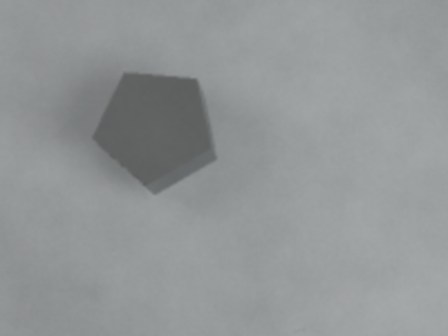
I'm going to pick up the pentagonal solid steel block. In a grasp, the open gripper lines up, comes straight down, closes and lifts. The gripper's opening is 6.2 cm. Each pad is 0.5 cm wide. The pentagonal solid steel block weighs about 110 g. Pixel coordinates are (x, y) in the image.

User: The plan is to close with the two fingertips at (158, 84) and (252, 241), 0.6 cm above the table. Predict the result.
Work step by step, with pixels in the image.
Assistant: Way in: a finger hits the pentagonal solid steel block at (147, 78).
Answer: A finger hits the pentagonal solid steel block on the way in.
